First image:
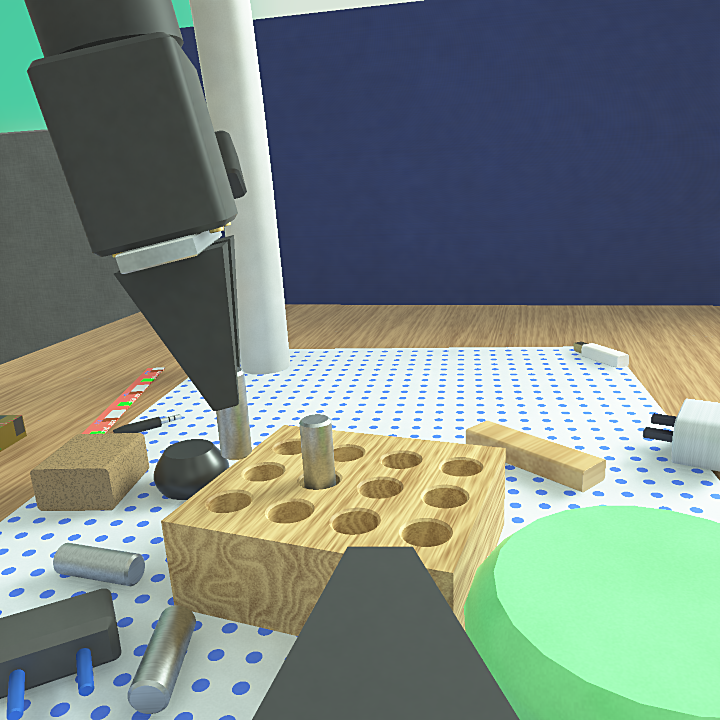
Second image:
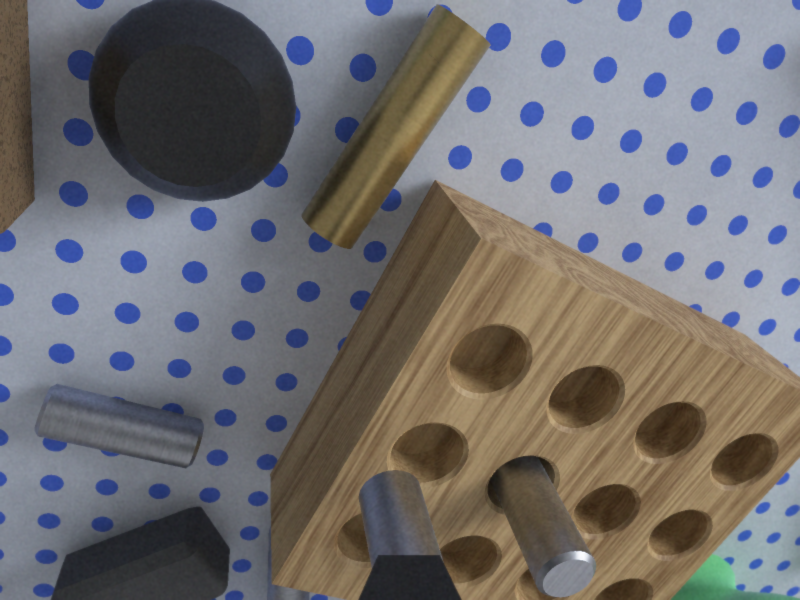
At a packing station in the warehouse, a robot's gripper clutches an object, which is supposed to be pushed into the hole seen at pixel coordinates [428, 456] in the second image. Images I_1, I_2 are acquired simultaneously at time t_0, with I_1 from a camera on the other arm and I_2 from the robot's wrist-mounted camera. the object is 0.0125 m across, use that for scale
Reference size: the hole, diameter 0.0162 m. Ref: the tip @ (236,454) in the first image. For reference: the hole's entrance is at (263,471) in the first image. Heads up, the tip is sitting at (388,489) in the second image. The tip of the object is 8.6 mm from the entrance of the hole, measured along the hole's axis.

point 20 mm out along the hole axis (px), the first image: (258,426)
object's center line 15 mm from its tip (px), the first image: (233,420)
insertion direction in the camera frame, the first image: [0.05, 0.96, 0.29]
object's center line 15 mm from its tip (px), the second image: (403,550)
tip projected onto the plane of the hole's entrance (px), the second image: (381,461)
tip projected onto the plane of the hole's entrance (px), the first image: (238,473)
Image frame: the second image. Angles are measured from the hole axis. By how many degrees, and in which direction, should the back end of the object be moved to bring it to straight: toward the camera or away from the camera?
2°, toward the camera
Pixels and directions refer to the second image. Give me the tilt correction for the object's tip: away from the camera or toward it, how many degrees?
Away from the camera, 2°
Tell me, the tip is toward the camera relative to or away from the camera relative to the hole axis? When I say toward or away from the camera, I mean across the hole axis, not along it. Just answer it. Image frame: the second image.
toward
